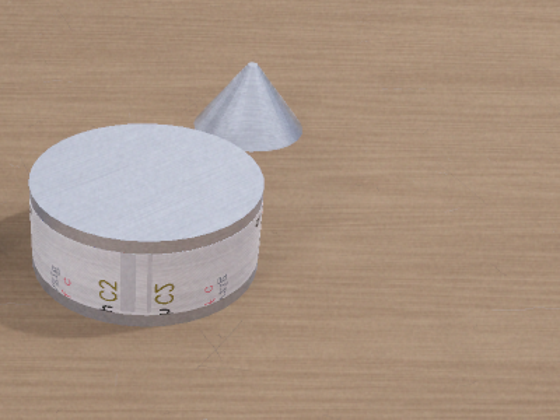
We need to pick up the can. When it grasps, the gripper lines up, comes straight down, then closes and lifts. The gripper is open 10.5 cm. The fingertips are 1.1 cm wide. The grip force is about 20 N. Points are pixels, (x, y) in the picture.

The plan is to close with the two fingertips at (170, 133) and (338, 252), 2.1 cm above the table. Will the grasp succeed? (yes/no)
no
